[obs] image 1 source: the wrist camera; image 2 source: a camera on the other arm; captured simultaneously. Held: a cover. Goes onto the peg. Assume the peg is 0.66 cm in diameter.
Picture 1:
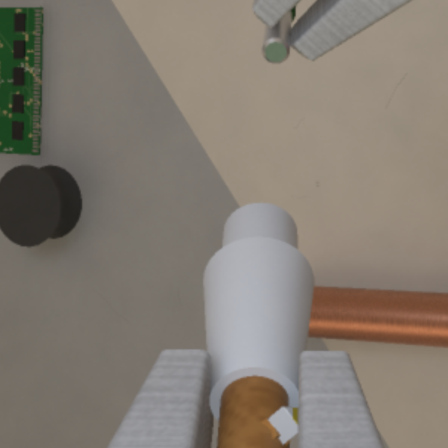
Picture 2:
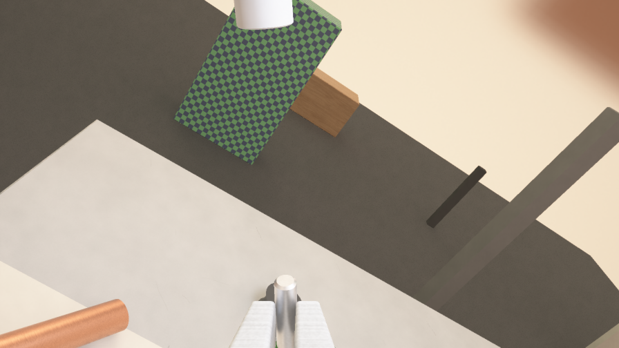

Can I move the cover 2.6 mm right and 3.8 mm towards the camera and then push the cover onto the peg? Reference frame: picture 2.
Not yet. Swing the cover's tail end 3.0 degrees right, pivoting on its leading end. Then make that move, and push it straight on.
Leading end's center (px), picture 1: [260, 232]
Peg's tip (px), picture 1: [275, 52]
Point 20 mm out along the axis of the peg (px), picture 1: [272, 87]
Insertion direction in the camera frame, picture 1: [0.00, -0.41, 0.91]
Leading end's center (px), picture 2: [265, 24]
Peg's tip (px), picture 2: [285, 280]
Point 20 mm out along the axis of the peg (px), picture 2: [283, 222]
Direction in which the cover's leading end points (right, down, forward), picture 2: [0.05, 0.89, 0.45]
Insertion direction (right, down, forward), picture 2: [0.00, 0.89, 0.46]
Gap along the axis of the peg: 70.1 mm
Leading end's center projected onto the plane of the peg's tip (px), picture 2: [276, 272]
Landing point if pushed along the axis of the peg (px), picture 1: [274, 70]
